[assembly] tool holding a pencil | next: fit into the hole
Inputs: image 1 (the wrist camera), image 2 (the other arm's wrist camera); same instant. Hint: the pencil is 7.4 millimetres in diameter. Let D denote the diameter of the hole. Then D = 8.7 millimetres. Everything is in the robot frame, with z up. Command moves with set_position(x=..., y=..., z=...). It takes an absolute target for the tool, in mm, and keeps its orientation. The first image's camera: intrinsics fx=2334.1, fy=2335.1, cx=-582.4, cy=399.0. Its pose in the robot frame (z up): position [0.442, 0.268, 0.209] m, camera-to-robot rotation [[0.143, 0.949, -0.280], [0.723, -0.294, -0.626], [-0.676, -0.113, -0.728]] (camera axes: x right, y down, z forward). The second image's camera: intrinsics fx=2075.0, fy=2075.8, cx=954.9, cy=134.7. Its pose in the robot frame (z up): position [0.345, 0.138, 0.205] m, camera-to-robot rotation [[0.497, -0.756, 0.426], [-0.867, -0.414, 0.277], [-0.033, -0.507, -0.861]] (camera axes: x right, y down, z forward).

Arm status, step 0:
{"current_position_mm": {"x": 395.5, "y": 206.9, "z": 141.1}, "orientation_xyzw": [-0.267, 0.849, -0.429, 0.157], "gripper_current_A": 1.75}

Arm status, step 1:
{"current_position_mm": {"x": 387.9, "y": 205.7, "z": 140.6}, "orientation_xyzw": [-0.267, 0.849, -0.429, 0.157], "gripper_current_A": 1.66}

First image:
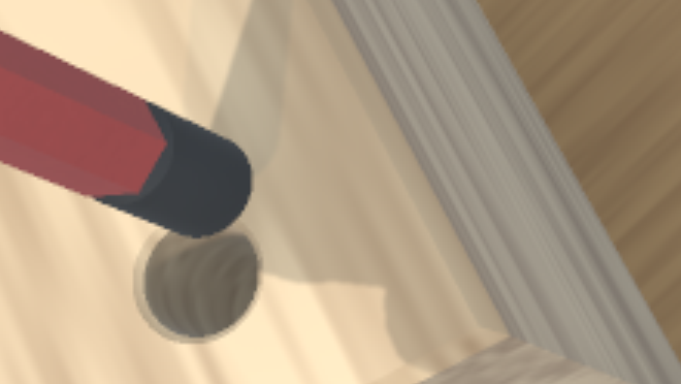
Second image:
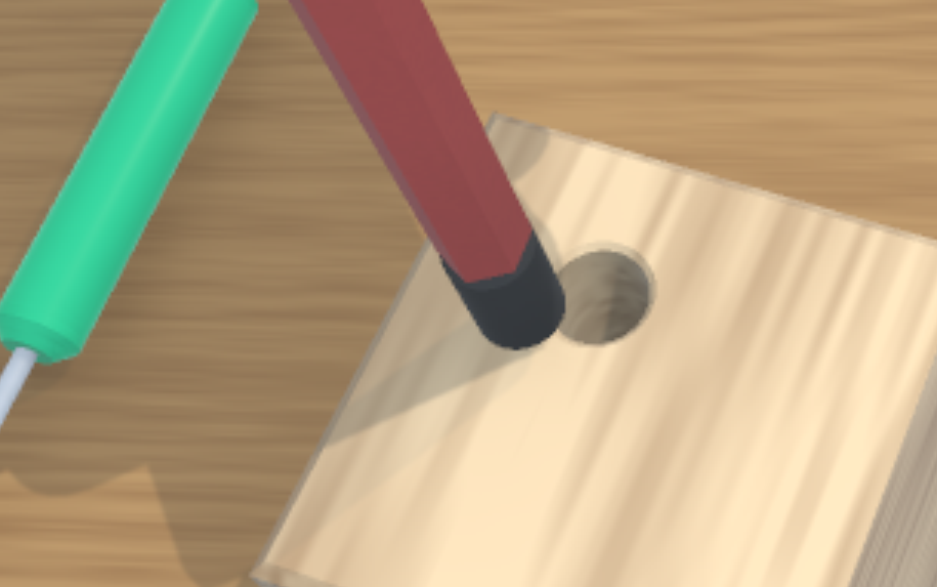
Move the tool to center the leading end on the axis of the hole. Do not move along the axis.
set_position(x=393.0, y=202.4, z=140.6)

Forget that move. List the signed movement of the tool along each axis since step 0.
{"x": -7.6, "y": -1.2, "z": -0.5}

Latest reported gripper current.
1.66 A

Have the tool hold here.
set_position(x=387.9, y=205.7, z=140.6)
